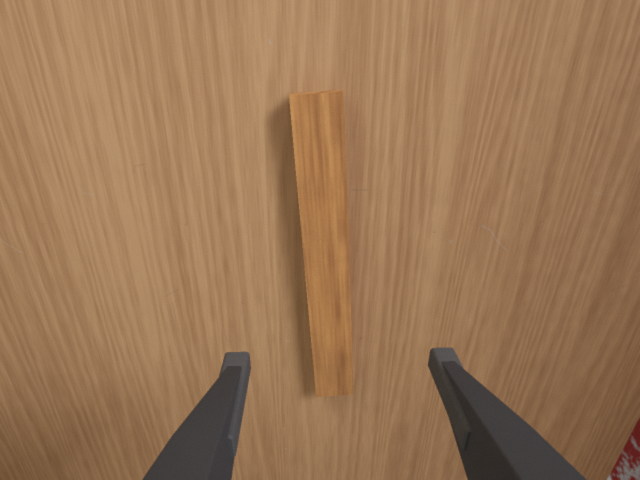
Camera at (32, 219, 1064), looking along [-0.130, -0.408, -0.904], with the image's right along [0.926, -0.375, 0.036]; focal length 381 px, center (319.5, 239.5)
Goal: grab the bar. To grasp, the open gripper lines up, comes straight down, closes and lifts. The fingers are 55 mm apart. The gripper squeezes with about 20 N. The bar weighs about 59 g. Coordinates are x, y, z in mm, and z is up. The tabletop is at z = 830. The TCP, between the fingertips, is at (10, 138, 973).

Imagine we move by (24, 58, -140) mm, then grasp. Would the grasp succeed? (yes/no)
yes
